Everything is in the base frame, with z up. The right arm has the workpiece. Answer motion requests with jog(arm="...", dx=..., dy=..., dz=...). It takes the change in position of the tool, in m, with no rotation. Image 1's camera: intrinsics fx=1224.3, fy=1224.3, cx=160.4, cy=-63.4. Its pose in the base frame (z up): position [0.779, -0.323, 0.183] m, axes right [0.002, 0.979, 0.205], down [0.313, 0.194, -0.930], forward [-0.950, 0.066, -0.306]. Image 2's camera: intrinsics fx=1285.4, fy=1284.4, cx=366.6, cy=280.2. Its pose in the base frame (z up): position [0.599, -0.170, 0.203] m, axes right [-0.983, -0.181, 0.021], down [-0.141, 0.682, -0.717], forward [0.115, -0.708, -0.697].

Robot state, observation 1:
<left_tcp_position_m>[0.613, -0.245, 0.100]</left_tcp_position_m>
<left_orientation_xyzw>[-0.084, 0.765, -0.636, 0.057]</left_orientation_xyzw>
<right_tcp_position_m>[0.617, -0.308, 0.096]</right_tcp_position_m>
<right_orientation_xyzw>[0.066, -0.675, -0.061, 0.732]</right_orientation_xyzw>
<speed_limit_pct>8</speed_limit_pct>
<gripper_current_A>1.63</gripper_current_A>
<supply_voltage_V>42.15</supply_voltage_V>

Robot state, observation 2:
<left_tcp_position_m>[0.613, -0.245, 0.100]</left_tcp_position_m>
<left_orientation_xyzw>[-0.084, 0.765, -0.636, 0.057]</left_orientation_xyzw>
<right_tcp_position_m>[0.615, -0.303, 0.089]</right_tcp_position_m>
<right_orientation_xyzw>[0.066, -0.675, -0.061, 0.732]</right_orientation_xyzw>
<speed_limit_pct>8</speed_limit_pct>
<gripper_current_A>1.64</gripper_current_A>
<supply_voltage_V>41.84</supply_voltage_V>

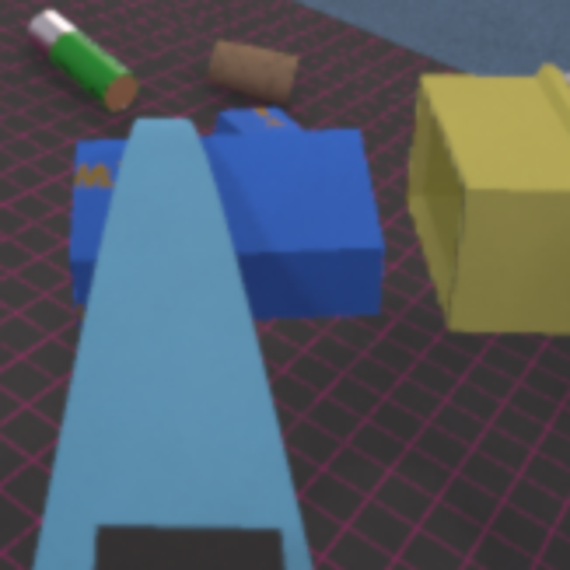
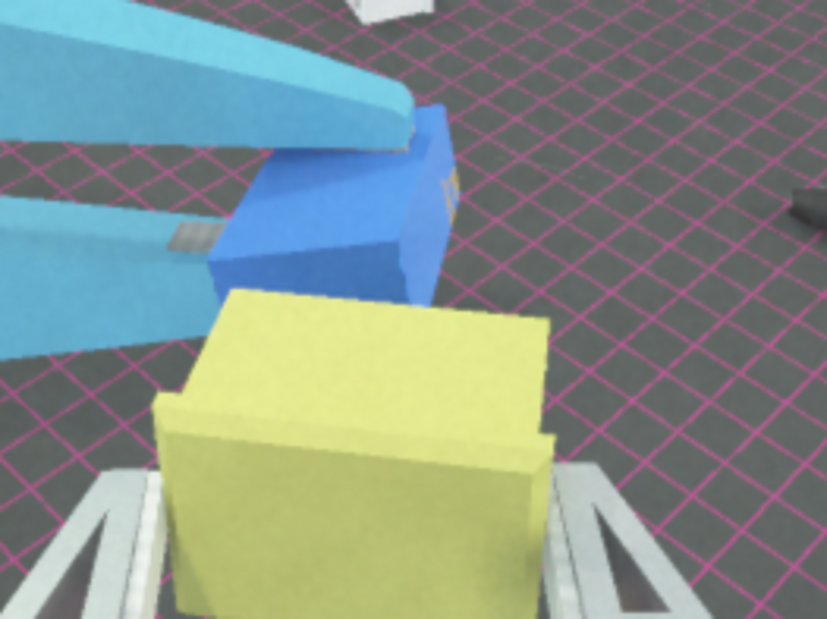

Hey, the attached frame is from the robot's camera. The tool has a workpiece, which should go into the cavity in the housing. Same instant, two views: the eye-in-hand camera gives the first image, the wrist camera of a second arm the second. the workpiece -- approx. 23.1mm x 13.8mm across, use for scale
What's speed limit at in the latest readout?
8%
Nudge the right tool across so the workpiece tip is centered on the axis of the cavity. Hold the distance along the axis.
jog(arm="right", dx=-0.011, dy=0.000, dz=-0.002)
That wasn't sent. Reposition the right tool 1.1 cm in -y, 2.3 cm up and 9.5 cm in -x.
jog(arm="right", dx=-0.095, dy=-0.011, dz=0.023)
